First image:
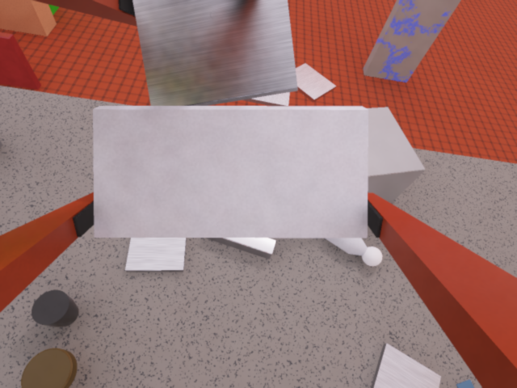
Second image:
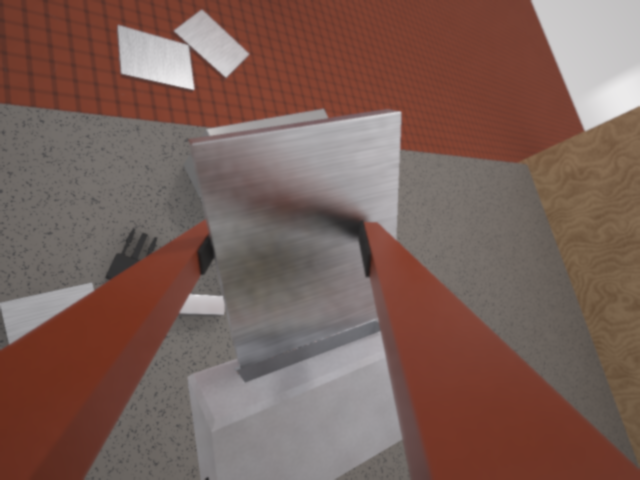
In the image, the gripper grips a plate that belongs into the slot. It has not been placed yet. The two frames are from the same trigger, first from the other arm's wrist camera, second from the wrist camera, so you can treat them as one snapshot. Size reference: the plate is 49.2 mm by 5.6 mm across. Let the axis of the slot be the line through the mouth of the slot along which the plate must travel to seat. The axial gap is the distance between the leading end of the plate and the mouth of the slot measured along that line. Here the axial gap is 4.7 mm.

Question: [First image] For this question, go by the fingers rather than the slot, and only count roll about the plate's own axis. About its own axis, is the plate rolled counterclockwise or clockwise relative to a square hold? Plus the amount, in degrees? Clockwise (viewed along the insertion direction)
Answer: 26 degrees counterclockwise
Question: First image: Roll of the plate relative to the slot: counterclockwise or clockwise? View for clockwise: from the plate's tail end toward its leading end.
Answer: clockwise
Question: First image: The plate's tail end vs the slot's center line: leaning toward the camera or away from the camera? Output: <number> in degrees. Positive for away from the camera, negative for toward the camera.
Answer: -4
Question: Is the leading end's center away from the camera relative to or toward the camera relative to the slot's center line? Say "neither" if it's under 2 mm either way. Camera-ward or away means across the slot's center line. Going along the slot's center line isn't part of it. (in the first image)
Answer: neither
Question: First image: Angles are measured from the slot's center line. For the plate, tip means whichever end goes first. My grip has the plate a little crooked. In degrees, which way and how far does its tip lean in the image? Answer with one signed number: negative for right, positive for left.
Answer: -8°
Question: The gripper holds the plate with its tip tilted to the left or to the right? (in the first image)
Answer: The tip is tilted to the right.
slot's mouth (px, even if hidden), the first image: (224, 115)
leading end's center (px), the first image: (224, 101)
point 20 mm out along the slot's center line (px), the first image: (224, 55)
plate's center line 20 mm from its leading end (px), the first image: (215, 39)
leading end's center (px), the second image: (319, 333)
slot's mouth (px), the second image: (318, 346)
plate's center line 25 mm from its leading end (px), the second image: (313, 261)
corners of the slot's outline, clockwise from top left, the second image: (236, 368), (375, 319), (387, 327), (244, 381)
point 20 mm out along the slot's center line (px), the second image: (319, 286)
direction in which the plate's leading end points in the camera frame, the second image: [0.06, 0.88, 0.47]
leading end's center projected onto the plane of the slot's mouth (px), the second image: (318, 346)
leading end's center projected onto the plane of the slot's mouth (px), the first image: (224, 115)
